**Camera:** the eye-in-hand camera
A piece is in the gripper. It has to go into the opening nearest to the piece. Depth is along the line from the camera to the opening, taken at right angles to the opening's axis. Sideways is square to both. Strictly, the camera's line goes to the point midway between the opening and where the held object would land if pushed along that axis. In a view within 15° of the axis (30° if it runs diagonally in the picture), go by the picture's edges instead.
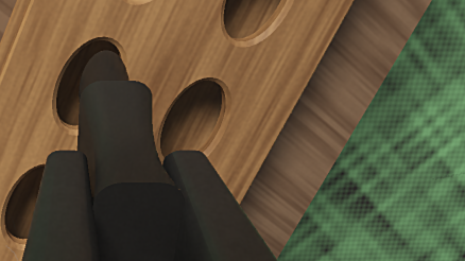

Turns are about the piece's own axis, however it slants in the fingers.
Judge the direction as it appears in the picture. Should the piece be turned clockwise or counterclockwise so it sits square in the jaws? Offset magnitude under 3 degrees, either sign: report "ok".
ok
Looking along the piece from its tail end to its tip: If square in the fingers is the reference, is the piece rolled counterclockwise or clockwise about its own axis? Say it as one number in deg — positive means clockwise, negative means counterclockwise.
0.0
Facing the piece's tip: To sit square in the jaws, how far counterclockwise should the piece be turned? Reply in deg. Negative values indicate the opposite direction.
0.0
